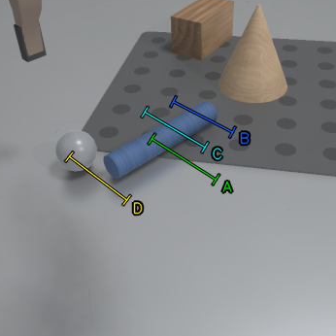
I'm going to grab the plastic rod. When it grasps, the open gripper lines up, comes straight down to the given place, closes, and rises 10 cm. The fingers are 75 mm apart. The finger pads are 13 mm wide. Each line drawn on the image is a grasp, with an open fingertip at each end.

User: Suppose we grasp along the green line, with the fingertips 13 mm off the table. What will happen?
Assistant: A finger hits the plastic rod on the way in.
